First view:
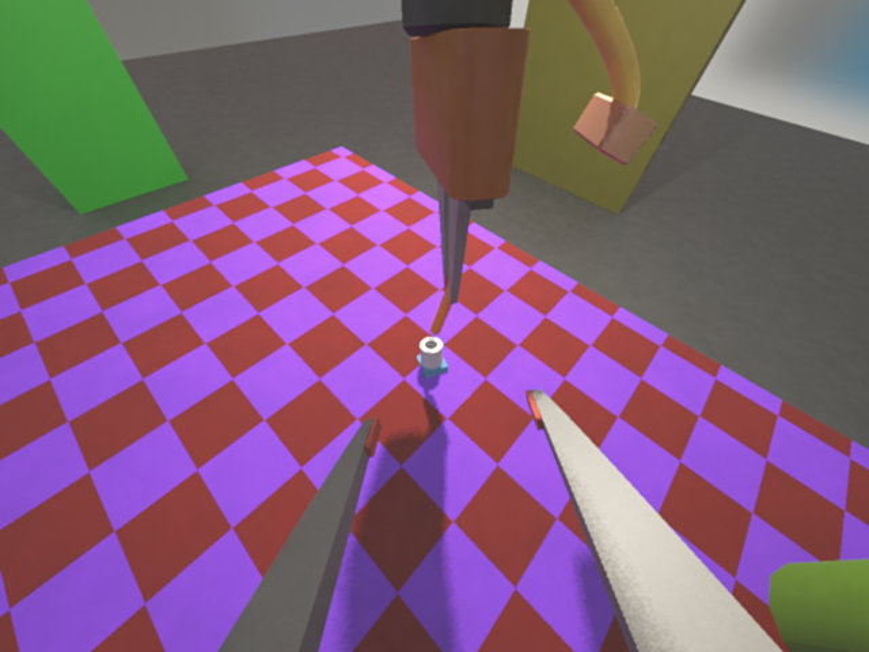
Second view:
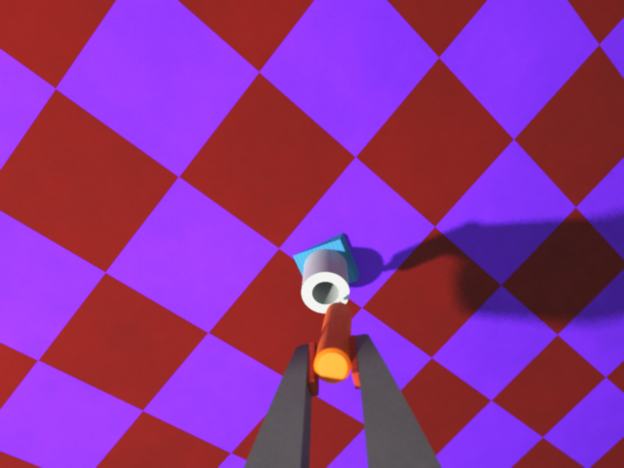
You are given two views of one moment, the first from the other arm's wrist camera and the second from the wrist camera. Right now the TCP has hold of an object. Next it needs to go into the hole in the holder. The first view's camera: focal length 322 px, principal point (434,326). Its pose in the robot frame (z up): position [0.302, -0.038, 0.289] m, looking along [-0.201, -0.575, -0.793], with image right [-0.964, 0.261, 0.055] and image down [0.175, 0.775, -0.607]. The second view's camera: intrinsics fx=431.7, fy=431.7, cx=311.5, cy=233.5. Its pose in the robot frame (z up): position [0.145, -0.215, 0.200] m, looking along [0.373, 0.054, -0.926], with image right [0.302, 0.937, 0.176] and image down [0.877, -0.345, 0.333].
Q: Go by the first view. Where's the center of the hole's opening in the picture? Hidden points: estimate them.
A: (431,344)
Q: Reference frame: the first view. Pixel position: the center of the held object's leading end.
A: (428,346)
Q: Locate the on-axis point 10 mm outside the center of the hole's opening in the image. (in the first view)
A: (430,337)
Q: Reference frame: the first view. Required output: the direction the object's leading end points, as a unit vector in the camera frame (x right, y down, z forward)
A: [-0.31, 0.76, 0.58]
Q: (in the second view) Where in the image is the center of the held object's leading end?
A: (340,302)
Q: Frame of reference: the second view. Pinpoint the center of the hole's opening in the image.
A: (325,293)
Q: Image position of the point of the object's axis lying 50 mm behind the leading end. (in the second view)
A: (335,339)
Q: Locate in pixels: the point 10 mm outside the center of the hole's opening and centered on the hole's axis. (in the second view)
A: (325,305)
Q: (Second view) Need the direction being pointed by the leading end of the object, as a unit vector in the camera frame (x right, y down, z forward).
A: [0.09, -0.09, 0.99]
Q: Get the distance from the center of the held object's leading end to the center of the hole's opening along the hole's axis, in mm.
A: 3.6 mm
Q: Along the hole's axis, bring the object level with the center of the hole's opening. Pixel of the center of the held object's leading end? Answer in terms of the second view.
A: (339,297)
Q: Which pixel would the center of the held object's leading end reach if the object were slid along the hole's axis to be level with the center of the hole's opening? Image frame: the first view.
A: (428,349)
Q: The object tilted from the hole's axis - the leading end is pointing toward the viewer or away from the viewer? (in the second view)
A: away
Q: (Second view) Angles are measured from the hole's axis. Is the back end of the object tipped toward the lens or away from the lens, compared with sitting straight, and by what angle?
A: Toward the lens, 19°
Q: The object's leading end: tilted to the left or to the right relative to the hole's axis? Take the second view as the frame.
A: right
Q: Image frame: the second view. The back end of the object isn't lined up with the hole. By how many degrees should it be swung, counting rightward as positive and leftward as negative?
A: +3°
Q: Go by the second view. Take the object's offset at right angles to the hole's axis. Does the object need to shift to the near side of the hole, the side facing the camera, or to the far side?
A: near
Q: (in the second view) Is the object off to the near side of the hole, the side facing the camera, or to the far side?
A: far
